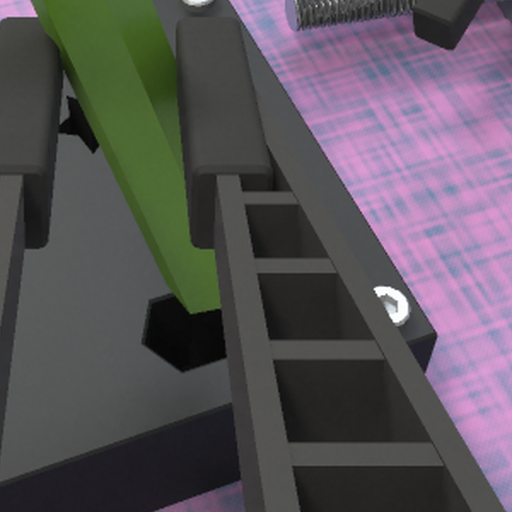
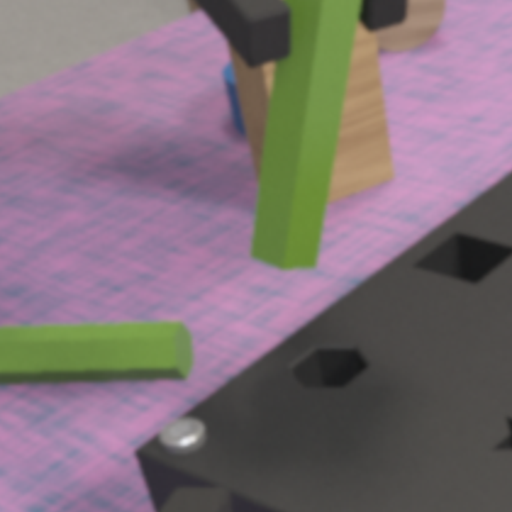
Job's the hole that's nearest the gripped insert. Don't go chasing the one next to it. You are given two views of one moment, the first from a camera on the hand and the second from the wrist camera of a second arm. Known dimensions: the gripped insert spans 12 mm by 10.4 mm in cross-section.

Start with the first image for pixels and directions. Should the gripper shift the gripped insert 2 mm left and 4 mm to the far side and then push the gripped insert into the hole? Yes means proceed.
No. Swing the gripped insert's top 19° right and 2° to the near side, pivoting on its tip. Turn it 20° counterclockwise, as seen from its top. Then make that move, and guide it straight in.
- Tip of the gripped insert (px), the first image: (212, 275)
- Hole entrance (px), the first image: (189, 328)
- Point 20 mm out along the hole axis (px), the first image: (195, 243)
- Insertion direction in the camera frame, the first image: [0.00, 0.71, 0.70]
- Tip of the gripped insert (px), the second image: (283, 255)
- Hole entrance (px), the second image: (329, 365)
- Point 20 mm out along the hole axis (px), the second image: (308, 259)
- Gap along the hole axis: 20 mm
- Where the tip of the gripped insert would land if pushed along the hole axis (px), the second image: (305, 358)
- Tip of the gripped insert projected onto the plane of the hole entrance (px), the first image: (204, 357)
